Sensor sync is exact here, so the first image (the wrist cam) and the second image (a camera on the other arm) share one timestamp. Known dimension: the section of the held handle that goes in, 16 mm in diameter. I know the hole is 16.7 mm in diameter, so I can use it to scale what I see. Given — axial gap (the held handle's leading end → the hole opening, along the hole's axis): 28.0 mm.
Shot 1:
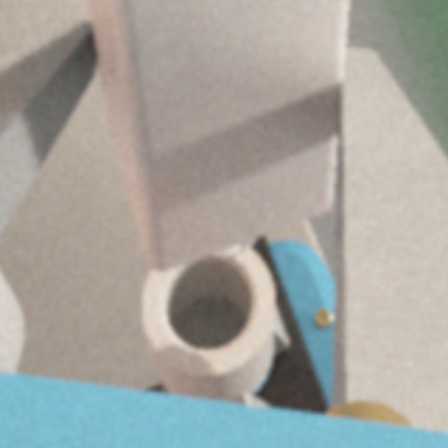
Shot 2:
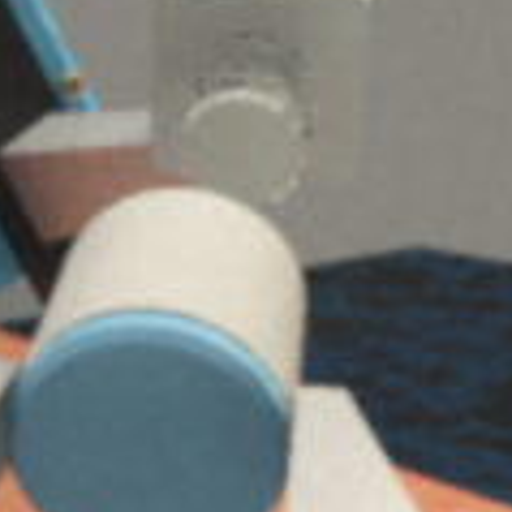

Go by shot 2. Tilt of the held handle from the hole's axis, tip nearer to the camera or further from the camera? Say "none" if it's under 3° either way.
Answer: none

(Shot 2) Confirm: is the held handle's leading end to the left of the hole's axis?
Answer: no

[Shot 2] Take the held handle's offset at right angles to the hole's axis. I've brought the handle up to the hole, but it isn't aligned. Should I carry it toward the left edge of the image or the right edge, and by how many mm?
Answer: The left edge, 2.8 mm

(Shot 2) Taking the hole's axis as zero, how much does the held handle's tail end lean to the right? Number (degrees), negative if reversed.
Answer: 1

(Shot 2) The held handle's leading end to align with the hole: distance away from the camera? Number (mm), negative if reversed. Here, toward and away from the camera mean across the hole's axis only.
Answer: 4.4

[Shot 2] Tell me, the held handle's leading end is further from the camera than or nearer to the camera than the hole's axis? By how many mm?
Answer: 4.4 mm nearer

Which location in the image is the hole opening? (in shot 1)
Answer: (208, 301)

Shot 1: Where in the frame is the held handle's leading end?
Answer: (218, 216)

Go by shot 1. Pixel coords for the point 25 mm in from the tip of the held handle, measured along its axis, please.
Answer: (214, 145)

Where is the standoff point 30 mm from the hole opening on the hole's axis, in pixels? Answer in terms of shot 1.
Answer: (202, 238)

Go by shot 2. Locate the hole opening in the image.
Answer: (183, 298)

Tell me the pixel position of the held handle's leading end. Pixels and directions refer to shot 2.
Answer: (240, 154)

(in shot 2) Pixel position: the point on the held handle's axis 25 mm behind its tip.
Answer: (259, 76)

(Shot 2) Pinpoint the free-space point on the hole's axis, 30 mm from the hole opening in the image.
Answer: (212, 174)

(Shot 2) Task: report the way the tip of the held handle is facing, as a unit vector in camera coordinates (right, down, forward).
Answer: [-0.10, 0.38, -0.92]

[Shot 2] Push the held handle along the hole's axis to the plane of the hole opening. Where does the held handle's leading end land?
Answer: (217, 267)

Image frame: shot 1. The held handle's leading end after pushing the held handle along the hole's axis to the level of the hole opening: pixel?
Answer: (222, 276)

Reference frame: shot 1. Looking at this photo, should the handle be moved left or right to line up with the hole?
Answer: It should be moved left.

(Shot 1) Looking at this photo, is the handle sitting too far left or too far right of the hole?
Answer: It's sitting too far right.
